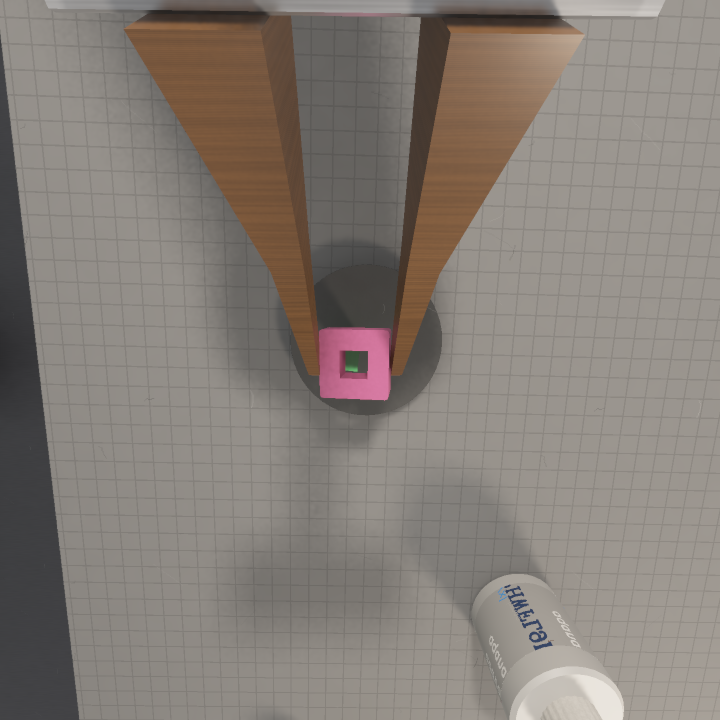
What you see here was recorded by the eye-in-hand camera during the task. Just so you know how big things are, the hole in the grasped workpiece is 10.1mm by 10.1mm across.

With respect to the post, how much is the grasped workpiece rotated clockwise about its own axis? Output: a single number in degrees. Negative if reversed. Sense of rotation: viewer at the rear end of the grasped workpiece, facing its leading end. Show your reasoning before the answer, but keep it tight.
Across its leading end, its midline runs from (326, 359) to (390, 360)
Matched to the post, that would run from (326, 355) to (390, 364)
So it's rolled about 6° counterclockwise
=> -6

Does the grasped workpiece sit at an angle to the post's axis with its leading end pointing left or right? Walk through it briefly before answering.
Leading end at (358, 360)
10 mm back along its center line: (354, 364)
If it were straight, that would be at (358, 364)
The difference has a component of 4.3 px left
At about 2.8 px/mm, that's 4.3 / 2.8 = 1.5 mm
Its rear end leans asin(1.5 / 10) = 9° that way, so its leading end points right
=> right
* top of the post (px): (346, 358)
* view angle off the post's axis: 9°
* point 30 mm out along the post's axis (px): (344, 373)
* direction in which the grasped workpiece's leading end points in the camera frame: [0.14, -0.15, 0.98]

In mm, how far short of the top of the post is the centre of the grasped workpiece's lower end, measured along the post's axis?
Unclear from nearly end-on: about 0 to 13 mm. A side view would help.
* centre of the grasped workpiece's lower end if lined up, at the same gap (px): (346, 359)
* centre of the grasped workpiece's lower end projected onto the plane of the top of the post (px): (358, 358)
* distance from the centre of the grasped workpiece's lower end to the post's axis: 4.6 mm
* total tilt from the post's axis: 9°
